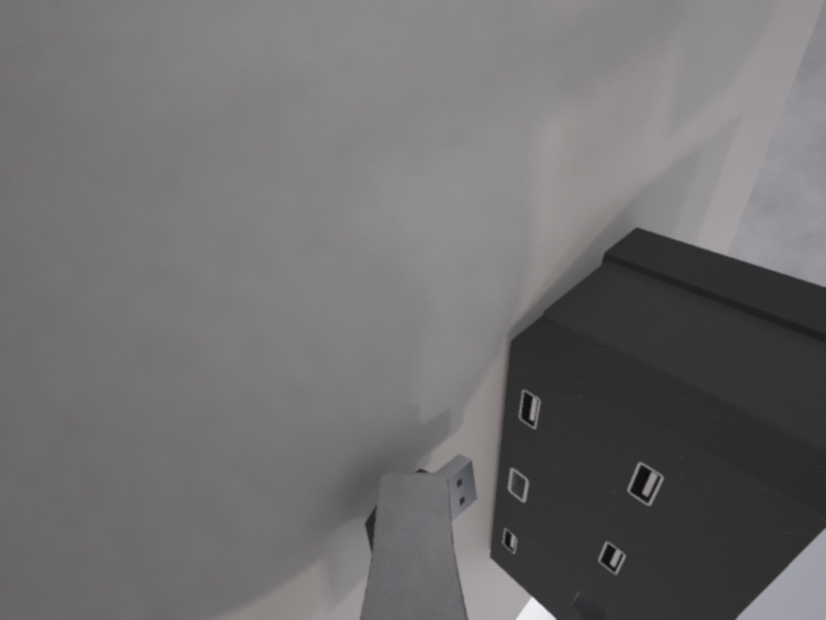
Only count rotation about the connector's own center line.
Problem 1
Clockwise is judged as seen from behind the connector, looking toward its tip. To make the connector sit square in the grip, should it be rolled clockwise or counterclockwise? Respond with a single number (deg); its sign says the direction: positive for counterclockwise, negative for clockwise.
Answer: -15
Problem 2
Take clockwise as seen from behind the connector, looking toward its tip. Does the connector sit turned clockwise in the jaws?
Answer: no
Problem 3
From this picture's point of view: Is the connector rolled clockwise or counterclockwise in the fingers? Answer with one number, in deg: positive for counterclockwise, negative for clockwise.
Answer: +15
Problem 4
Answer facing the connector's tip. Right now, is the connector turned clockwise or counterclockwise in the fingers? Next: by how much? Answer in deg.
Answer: clockwise, 15 degrees
